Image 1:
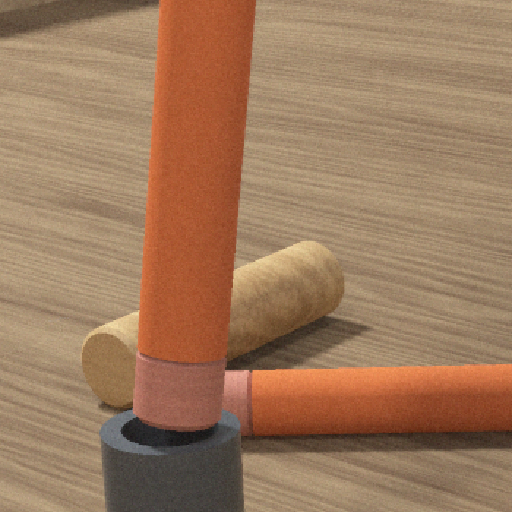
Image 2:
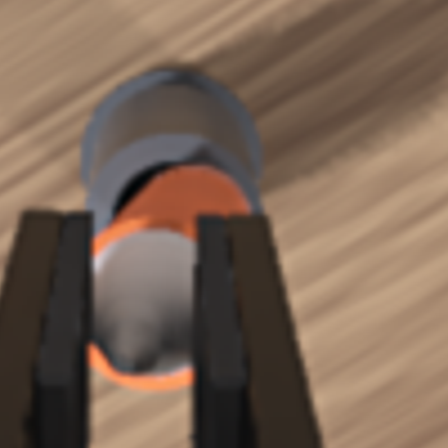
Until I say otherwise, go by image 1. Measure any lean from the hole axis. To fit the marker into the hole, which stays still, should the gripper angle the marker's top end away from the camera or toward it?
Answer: Angle the top end 5.0 degrees toward the camera.
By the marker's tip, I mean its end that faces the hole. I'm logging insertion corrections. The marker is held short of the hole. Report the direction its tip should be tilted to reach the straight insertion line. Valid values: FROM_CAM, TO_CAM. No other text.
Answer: FROM_CAM
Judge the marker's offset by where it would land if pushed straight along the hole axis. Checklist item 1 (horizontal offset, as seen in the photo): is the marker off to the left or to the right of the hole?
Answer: Right
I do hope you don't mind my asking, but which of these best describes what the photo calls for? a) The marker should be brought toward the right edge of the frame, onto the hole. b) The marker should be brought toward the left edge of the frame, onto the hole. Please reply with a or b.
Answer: b
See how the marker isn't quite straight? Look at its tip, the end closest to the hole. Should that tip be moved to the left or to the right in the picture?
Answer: Right
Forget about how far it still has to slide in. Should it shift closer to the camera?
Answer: No
